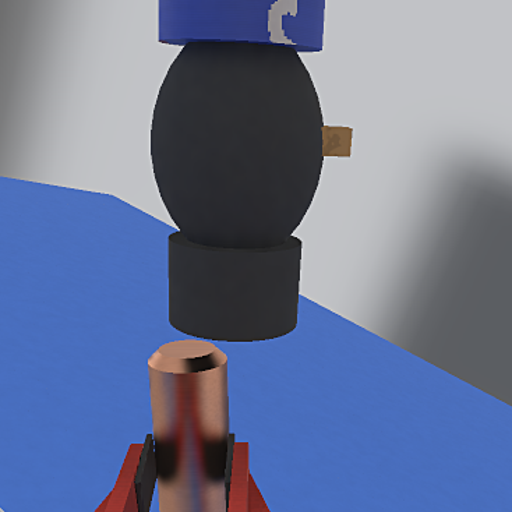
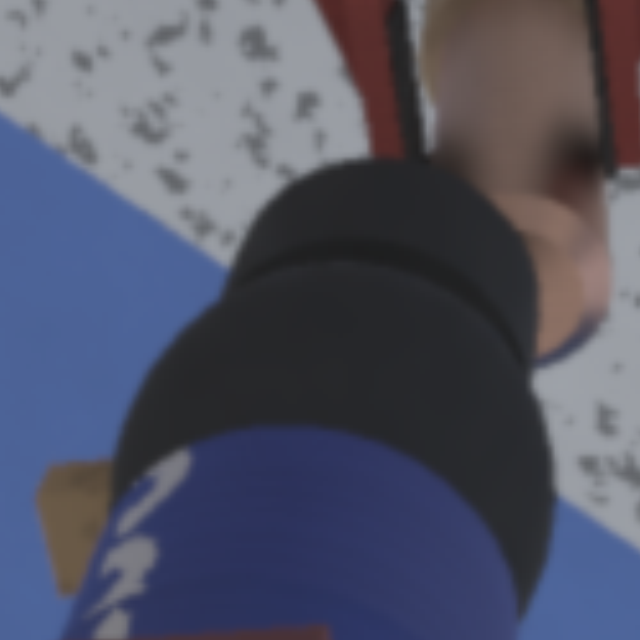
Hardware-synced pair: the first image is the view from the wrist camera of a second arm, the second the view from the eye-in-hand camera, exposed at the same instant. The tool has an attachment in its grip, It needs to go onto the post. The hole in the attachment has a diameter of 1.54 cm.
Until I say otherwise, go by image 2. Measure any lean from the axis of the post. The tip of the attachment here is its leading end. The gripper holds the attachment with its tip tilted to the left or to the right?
The tip is tilted to the right.
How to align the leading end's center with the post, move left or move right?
Right
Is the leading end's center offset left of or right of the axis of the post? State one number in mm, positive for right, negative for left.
-9.1
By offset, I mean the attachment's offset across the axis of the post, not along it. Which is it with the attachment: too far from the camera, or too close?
Too close to the camera, 1.5 mm.
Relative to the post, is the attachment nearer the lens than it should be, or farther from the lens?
Nearer
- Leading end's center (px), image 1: (233, 321)
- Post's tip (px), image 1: (186, 348)
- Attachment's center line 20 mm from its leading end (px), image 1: (236, 202)
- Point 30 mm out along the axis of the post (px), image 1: (177, 174)
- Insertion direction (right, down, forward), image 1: [0.01, 0.93, 0.38]
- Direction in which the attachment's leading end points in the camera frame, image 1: [-0.05, 0.92, 0.38]
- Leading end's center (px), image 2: (386, 301)
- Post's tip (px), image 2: (514, 296)
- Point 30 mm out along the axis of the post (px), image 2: (509, 494)
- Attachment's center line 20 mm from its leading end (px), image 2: (351, 432)
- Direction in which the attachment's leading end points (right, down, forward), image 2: [0.06, -0.50, 0.86]
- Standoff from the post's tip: 5.9 mm
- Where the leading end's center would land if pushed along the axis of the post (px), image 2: (390, 267)
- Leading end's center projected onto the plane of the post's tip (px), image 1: (234, 354)
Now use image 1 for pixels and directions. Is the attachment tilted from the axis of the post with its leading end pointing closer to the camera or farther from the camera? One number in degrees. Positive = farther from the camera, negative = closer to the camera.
1
